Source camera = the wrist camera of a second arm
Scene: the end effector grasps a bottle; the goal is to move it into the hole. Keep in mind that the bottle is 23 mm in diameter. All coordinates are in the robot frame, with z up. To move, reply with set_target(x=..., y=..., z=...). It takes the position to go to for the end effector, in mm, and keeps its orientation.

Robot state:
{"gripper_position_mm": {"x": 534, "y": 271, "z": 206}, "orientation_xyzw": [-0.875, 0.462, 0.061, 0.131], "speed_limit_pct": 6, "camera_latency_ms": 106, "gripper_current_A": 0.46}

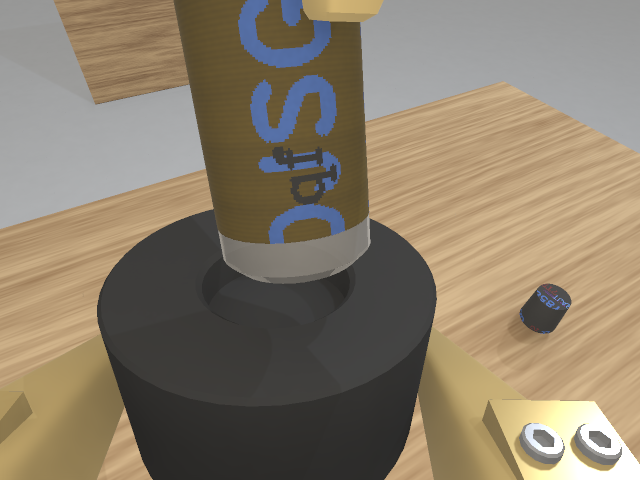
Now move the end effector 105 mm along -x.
set_target(x=429, y=271, z=206)

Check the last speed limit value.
6%
